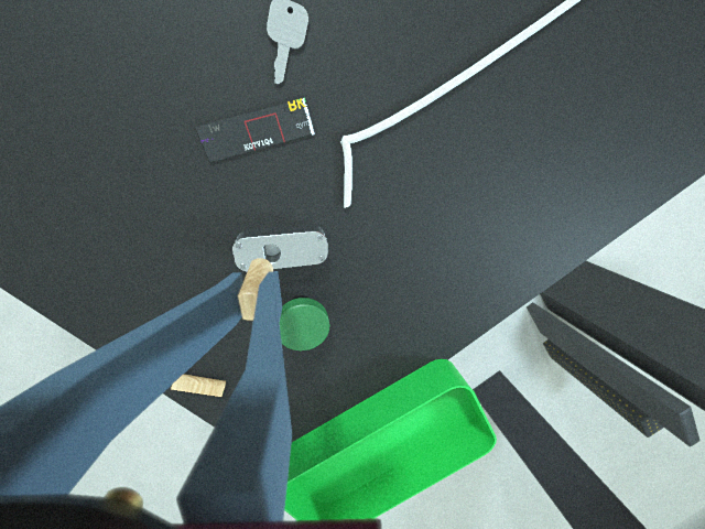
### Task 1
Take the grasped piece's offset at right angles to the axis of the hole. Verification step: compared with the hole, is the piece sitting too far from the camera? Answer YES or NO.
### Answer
NO

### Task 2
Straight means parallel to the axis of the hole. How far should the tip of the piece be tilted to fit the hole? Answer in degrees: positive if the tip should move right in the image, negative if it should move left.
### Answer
-2°

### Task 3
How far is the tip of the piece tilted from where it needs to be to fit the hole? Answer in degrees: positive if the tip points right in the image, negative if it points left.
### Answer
+2°

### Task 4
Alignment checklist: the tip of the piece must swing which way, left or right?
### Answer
left

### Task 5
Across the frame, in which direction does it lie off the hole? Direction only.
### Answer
left

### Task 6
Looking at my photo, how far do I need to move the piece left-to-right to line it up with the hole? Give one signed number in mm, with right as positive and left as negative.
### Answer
+5 mm

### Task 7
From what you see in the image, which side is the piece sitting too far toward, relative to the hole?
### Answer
The left
